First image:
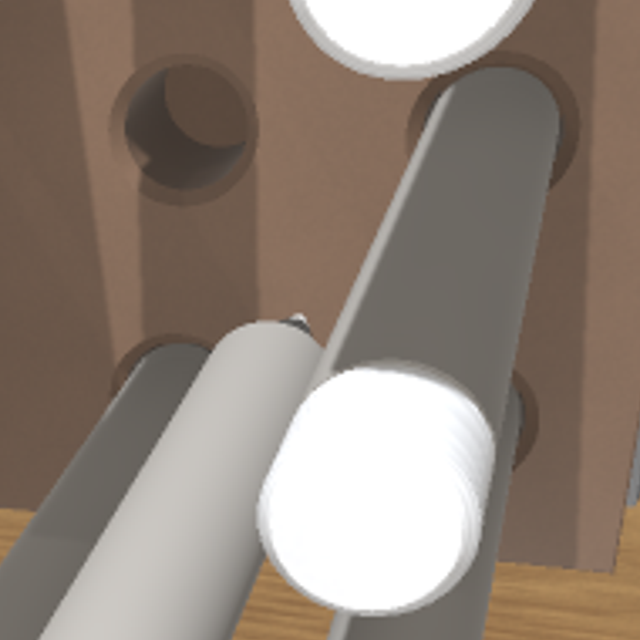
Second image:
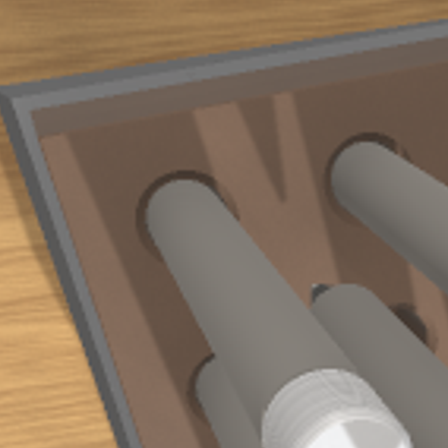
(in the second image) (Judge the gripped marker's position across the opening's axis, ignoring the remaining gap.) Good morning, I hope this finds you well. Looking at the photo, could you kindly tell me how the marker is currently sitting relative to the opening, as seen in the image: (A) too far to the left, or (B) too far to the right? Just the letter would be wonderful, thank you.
A
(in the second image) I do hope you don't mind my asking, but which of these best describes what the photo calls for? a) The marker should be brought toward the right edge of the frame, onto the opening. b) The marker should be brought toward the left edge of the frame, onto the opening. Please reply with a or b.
a
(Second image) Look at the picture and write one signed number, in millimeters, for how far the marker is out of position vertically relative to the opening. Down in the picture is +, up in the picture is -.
-18 mm
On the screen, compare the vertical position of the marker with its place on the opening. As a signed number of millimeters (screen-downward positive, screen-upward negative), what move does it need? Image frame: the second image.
+18 mm
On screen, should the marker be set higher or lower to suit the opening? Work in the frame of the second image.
lower
